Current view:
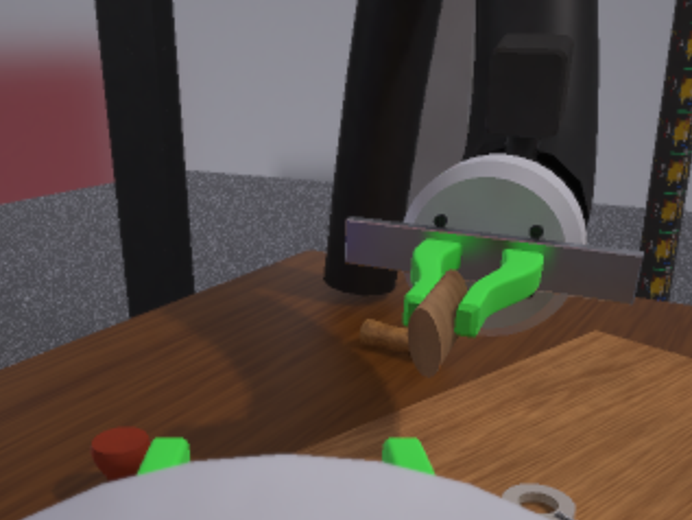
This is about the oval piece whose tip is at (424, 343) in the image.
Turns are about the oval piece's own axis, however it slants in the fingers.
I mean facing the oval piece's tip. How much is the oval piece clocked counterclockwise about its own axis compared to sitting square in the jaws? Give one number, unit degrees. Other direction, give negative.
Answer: 12
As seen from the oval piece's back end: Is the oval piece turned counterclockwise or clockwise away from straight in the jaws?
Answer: clockwise
